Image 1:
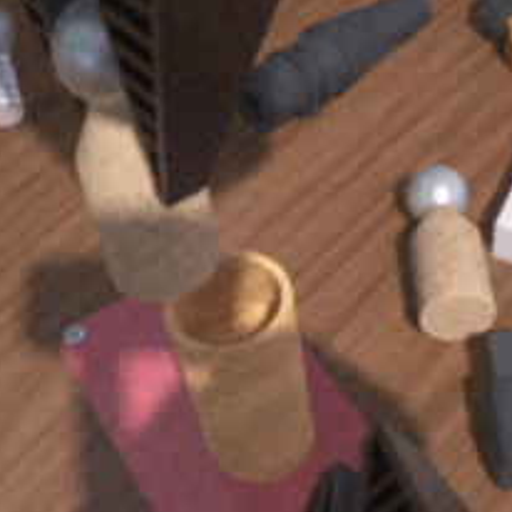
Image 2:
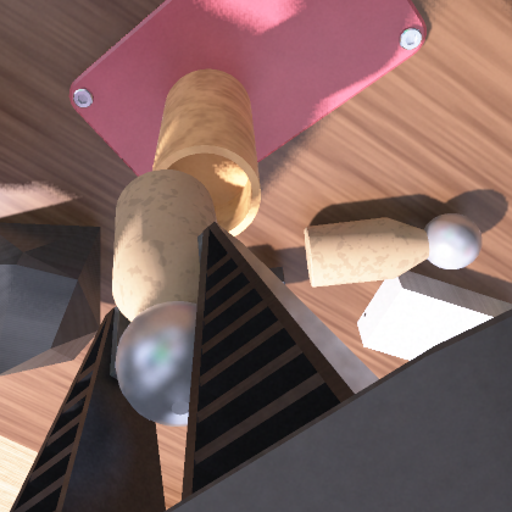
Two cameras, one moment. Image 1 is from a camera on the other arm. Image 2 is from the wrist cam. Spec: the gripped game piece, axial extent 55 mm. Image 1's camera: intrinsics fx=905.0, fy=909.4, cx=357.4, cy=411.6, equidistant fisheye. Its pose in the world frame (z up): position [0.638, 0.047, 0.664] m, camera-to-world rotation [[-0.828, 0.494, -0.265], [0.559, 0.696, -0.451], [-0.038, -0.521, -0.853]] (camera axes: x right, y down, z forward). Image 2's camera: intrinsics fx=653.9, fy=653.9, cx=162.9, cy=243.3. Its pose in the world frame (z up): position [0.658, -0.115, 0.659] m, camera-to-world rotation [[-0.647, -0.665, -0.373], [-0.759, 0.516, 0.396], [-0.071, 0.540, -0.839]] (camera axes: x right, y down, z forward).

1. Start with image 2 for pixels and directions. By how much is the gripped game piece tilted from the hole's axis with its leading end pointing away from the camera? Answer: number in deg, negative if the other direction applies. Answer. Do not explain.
1.3

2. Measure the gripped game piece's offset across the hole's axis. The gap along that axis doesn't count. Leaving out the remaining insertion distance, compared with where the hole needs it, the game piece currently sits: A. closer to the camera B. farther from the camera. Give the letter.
A

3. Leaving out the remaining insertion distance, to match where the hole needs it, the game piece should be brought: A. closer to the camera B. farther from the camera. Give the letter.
B

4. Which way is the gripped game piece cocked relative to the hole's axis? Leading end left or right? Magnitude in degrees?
6.2 degrees left

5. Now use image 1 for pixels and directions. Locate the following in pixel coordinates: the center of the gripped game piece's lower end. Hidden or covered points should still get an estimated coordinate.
(165, 264)

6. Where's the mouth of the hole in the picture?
(227, 300)

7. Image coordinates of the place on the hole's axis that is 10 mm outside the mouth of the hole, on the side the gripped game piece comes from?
(219, 268)

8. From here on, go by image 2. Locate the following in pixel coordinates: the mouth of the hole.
(204, 196)

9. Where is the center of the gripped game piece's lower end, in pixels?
(164, 212)

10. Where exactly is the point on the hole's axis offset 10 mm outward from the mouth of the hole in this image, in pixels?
(203, 217)

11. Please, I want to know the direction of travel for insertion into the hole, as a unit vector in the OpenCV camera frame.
[0.07, -0.54, 0.84]

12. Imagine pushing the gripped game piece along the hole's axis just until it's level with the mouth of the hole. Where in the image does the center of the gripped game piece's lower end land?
(170, 169)

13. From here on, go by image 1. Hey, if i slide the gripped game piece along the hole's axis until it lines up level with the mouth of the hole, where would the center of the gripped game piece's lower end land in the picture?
(186, 330)
